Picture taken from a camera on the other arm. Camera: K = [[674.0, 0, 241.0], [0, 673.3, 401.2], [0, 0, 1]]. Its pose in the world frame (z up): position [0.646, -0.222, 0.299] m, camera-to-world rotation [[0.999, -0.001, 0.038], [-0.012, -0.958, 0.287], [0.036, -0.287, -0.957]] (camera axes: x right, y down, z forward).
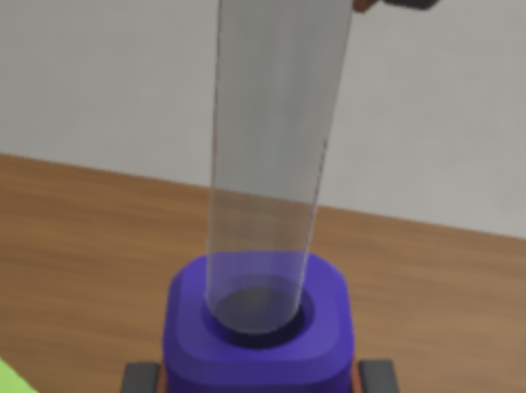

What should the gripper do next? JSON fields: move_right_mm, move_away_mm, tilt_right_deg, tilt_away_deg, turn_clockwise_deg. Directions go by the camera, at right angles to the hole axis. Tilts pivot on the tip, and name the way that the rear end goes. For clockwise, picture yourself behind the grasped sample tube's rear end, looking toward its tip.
{"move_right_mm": 0.8, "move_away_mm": 1.6, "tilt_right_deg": -6, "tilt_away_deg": 2, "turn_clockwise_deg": 0}

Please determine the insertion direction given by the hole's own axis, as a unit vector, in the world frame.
[0.06, -0.40, -0.91]

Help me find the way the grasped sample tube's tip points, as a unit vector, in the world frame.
[-0.04, -0.37, -0.93]

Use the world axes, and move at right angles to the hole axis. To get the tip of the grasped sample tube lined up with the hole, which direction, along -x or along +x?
+x
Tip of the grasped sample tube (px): [251, 303]
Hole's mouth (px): [258, 309]
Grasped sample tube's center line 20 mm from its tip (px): [267, 167]
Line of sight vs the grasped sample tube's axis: 47 degrees
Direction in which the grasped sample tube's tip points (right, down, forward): [-0.07, 0.62, 0.78]
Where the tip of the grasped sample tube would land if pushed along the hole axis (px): [251, 317]
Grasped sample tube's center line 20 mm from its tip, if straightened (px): [247, 162]
